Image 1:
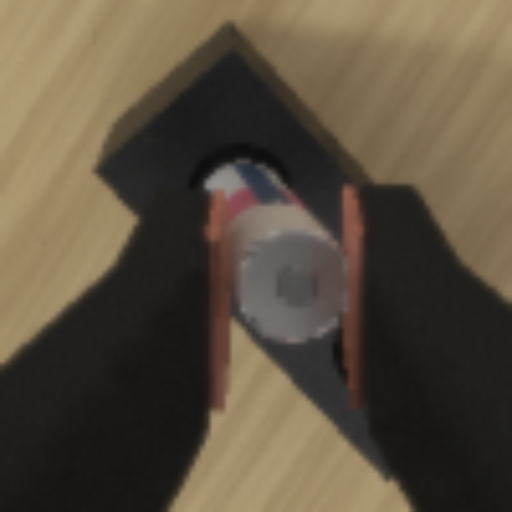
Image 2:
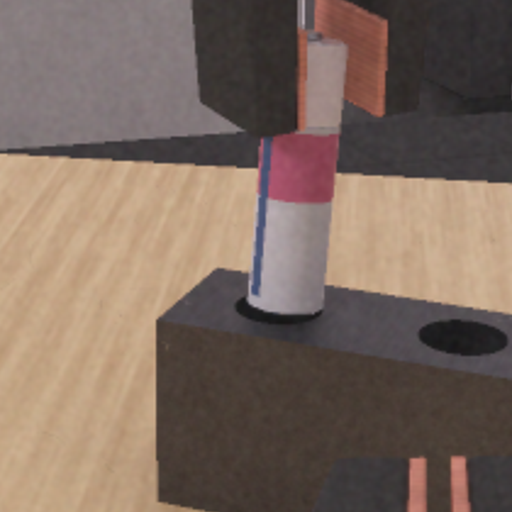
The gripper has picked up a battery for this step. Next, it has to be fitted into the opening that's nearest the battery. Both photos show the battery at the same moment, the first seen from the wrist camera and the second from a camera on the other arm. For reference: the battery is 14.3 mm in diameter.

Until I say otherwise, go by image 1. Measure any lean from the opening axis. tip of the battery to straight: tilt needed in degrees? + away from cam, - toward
-3.7°
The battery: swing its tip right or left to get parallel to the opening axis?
right
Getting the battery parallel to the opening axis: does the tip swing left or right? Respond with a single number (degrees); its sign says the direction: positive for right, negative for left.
6.2
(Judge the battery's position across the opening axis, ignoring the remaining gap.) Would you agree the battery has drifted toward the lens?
No
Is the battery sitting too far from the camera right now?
Yes
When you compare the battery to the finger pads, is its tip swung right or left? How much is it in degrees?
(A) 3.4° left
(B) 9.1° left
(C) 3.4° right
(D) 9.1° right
B
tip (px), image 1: (242, 205)
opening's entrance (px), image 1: (239, 194)
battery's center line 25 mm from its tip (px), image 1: (265, 239)
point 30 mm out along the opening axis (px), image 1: (244, 250)
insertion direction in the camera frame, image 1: [-0.04, -0.18, 0.98]
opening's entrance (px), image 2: (279, 307)
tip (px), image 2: (285, 305)
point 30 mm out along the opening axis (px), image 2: (284, 155)
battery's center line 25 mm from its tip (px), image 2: (296, 175)
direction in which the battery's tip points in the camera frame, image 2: [-0.11, 0.95, 0.29]
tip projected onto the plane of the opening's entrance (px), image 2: (285, 309)
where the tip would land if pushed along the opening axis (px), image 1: (242, 203)
